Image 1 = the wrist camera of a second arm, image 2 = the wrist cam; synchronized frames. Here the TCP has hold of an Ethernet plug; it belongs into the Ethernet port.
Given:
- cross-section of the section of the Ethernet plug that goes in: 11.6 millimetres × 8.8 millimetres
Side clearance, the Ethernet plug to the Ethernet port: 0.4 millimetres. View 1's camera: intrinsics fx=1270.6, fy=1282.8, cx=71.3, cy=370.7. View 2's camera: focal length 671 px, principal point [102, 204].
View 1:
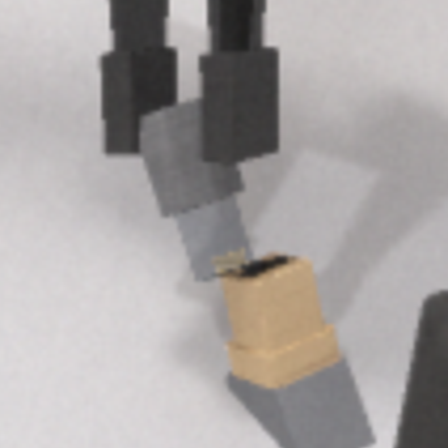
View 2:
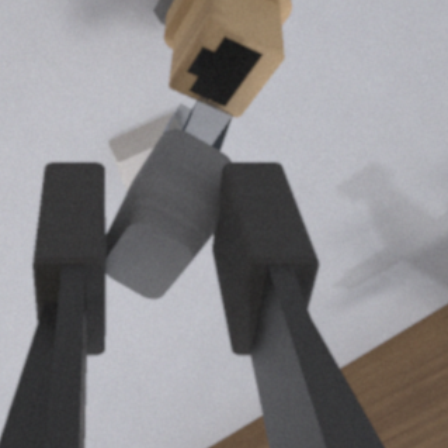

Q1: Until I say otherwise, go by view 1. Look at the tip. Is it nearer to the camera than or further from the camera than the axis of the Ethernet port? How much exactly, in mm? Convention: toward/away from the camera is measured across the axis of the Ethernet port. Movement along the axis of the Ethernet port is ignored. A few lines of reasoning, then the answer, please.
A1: View 1: tip at [225, 272], Ethernet port at [264, 266]
View 2: tip at [200, 128], Ethernet port at [224, 73]
Let g be the gap along the axis, d the offset away from view 1's camera, and s the offset to the right in view 1
s ≈ -8.4 mm
In view 1 it looks 0.6 mm out along the axis: 0.96 g + 0.28 d = 0.6
In view 2 it looks 9.6 mm out along the axis: 0.57 g - 0.71 d - 0.41 s = 9.6
Solving: g = 2.6 mm, d = -6.6 mm
Answer: Nearer, 6.6 mm

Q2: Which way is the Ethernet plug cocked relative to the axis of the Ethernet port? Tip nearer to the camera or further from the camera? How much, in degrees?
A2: Nearer, 11°

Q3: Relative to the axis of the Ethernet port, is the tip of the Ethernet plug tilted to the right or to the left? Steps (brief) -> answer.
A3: Tip at [225, 272]
30 mm back along its center line: [182, 135]
If it were straight, that would be at [194, 134]
The difference has a component of 12.6 px to the left
At about 4.87 px/mm, that's 12.6 / 4.87 = 2.6 mm
Its back end leans asin(2.6 / 30) = 5° that way, so its tip points to the right
Answer: Right

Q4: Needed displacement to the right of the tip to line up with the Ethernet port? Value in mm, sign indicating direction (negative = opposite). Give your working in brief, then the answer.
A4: Tip at [225, 272], Ethernet port at [264, 266]
Gap along the axis ≈ 2.6 mm
Pushed straight in, it lands at [228, 284]
Its miss has a component of 39.6 px to the left
Scale that way ≈ 4.7 px/mm
Offset = 39.6 / 4.7 = 8.4 mm
Answer: 8.4
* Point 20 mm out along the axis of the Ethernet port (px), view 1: [245, 177]
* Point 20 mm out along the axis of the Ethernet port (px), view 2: [223, 150]
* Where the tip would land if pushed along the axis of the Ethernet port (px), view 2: [201, 119]
